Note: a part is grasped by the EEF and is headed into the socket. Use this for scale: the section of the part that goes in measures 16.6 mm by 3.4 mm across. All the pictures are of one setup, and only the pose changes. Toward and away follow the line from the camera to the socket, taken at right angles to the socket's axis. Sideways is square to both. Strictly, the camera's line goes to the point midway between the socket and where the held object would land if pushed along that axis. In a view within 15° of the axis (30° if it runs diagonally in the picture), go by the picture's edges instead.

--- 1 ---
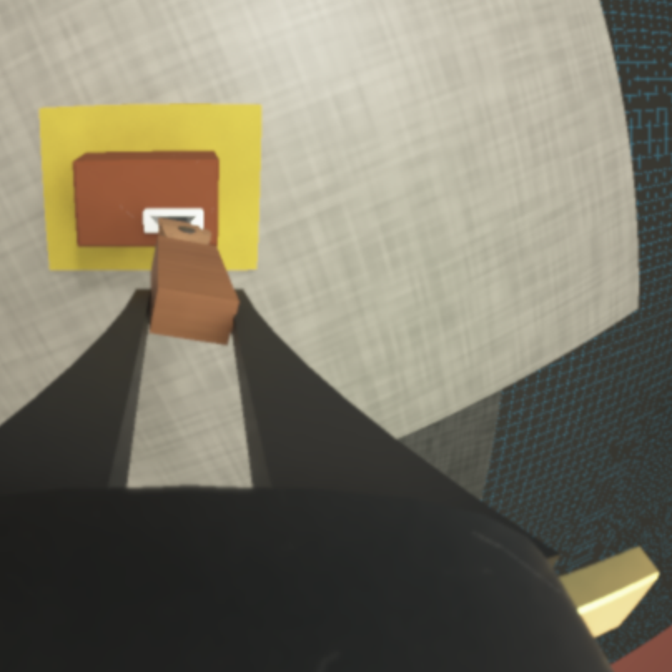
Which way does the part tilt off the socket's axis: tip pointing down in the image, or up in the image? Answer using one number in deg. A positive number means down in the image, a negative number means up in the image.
1

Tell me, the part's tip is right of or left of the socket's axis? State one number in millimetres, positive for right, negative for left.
2.1

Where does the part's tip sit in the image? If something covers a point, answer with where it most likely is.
(178, 225)

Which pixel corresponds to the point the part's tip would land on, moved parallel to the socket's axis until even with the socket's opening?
(178, 215)

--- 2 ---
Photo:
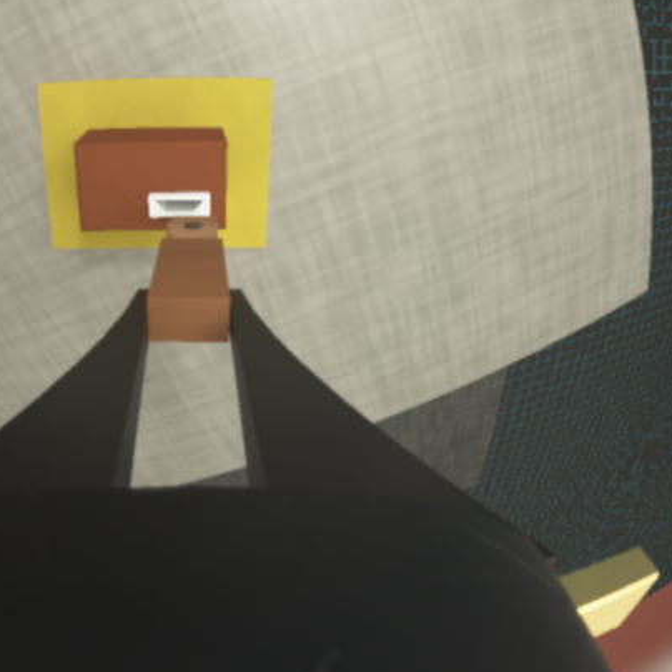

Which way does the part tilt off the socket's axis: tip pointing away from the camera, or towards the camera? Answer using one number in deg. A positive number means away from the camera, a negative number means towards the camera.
6

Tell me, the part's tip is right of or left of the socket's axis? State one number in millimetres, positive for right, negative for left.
5.8

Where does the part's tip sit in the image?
(194, 219)

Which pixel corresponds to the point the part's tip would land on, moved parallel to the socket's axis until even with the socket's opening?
(193, 209)

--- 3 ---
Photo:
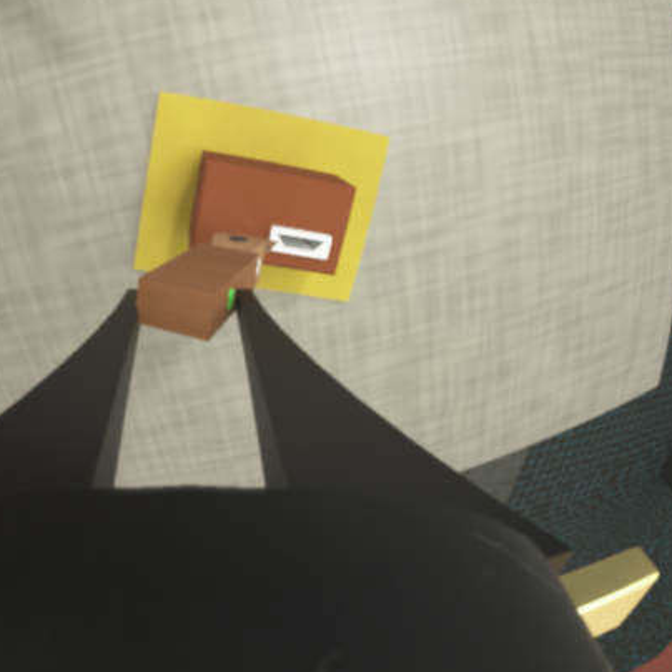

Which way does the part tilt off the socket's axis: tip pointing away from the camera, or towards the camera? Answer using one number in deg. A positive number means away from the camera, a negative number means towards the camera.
16

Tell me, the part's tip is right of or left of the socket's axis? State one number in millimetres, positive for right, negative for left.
-14.0

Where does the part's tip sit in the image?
(258, 241)

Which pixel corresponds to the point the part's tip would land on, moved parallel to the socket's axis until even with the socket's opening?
(257, 239)
